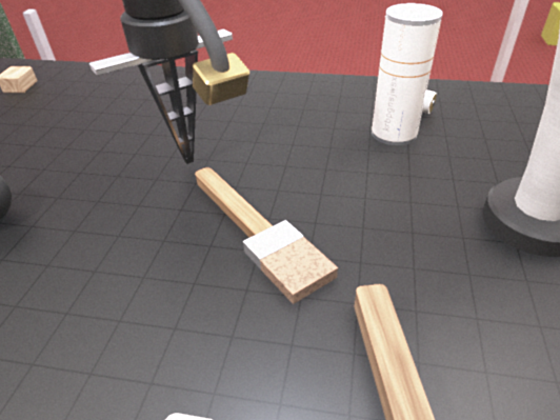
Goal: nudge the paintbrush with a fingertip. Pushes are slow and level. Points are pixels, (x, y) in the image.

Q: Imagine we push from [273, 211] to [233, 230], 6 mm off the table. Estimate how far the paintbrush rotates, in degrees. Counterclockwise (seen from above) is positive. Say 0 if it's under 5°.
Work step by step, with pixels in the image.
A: In the image, it goes mostly left.
The center of mass is at [262, 233].
The push's line passes above the center of mass.
Pushing left, above the center of mass, turns it counterclockwise.
Answer: 22
